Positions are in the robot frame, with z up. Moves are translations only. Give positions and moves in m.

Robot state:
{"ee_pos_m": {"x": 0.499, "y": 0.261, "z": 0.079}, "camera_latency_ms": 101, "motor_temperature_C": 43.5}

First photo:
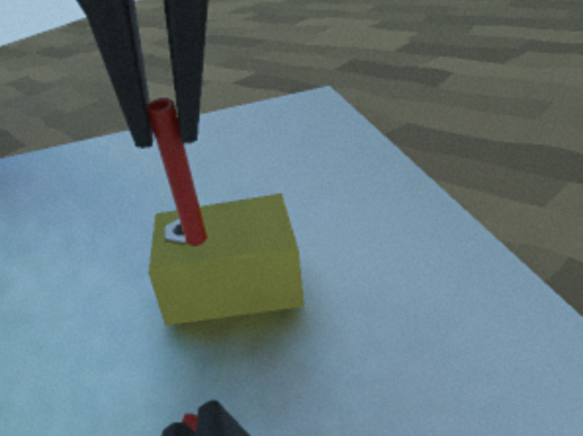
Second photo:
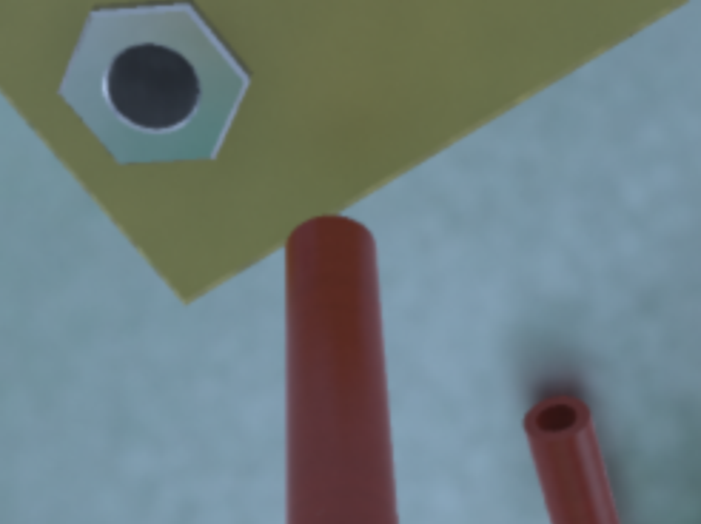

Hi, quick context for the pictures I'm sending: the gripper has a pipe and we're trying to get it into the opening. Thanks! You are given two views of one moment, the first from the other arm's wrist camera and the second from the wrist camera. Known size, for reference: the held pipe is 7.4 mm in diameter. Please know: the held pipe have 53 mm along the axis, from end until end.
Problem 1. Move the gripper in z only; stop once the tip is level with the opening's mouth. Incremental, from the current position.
{"x": 0.000, "y": 0.000, "z": -0.008}
